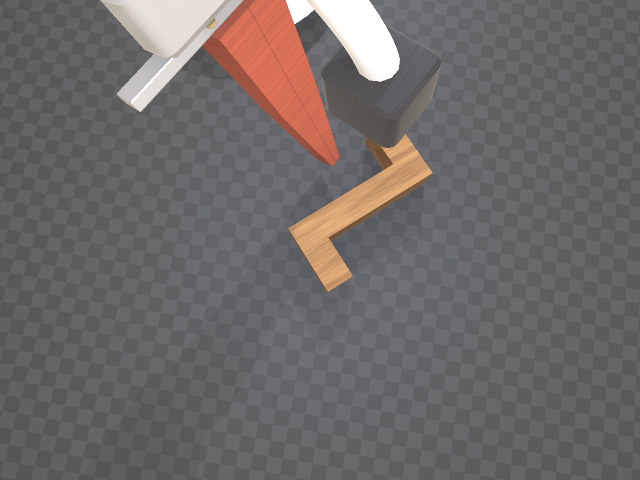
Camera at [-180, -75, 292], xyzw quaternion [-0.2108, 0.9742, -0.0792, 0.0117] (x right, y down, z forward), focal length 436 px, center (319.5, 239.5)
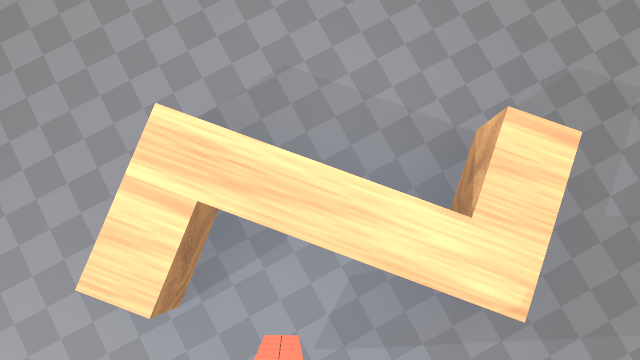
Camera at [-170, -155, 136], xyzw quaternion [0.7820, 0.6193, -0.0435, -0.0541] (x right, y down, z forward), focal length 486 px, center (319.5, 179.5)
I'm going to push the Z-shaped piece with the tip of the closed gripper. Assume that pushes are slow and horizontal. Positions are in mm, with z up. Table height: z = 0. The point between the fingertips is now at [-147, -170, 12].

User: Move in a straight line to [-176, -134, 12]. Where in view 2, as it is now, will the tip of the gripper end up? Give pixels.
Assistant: [395, 205]

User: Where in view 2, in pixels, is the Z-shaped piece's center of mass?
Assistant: [332, 212]

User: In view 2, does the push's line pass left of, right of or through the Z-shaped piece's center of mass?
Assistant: Right of it

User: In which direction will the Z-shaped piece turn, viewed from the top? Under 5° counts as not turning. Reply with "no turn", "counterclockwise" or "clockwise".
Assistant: counterclockwise

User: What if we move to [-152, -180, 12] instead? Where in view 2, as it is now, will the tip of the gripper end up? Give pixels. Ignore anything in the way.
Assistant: [238, 344]
